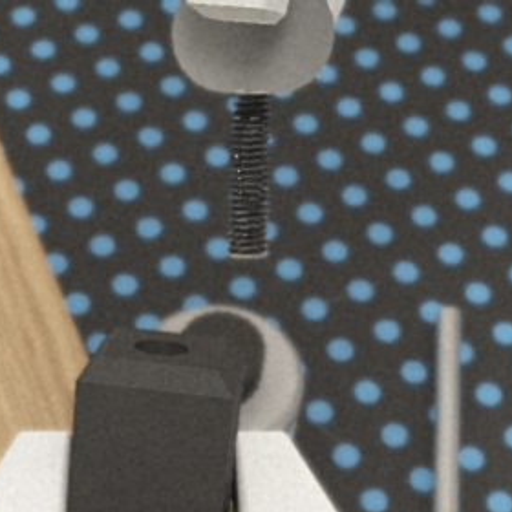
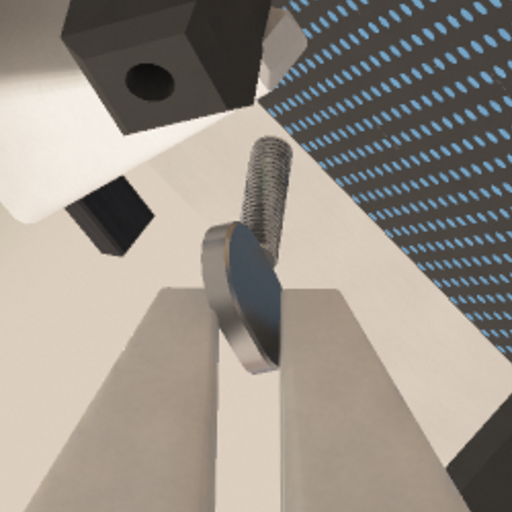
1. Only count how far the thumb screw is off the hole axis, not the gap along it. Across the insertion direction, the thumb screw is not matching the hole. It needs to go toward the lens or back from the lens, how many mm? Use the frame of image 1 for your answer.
Toward the lens, 11 mm.
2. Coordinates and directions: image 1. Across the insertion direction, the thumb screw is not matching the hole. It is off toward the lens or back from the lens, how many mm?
Back from the lens, 11 mm.
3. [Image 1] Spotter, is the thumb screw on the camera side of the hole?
No
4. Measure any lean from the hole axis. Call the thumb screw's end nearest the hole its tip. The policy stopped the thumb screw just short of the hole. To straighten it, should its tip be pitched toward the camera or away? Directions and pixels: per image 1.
Its tip should be pitched away from the camera.
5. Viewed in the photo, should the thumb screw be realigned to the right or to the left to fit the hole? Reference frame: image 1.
Left
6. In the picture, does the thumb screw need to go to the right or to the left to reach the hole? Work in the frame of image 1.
It needs to go to the left.
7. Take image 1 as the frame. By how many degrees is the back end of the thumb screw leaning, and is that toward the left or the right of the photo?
4°, toward the left.
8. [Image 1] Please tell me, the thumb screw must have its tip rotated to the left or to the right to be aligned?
To the left.
